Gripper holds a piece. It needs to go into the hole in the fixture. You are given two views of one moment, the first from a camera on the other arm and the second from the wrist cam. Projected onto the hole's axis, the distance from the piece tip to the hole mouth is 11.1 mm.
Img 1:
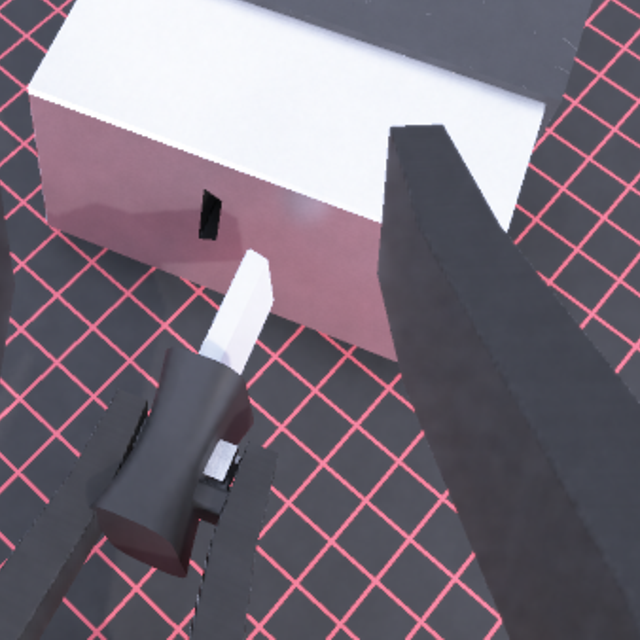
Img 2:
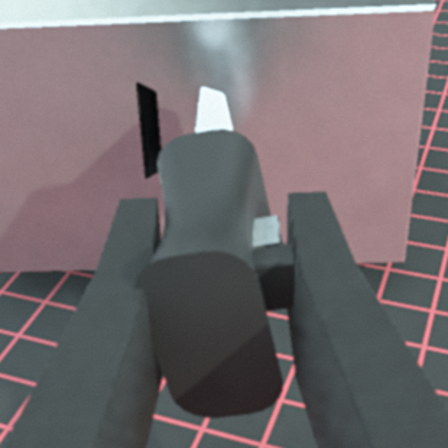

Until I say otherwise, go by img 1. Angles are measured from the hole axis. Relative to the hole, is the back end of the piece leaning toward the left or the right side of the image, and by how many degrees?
Toward the left side, 2 degrees
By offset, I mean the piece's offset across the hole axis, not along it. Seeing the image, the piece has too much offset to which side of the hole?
The right
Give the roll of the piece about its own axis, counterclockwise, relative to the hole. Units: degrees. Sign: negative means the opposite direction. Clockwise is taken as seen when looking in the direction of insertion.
11
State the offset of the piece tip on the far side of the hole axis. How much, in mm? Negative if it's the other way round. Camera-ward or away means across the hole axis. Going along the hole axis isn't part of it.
-6
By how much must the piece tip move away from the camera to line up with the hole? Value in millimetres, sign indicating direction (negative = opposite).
6
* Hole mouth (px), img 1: (210, 217)
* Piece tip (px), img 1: (261, 278)
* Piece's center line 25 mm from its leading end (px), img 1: (213, 382)
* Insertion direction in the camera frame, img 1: [0.39, -0.81, 0.44]
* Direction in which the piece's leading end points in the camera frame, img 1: [0.43, -0.79, 0.44]
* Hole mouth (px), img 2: (150, 132)
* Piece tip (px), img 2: (224, 135)
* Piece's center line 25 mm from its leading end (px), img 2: (219, 204)
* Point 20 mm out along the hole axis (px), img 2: (143, 181)
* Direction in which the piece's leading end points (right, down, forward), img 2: [0.07, -0.58, 0.82]
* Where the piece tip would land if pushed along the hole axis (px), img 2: (223, 109)
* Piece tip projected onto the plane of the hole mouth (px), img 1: (280, 234)
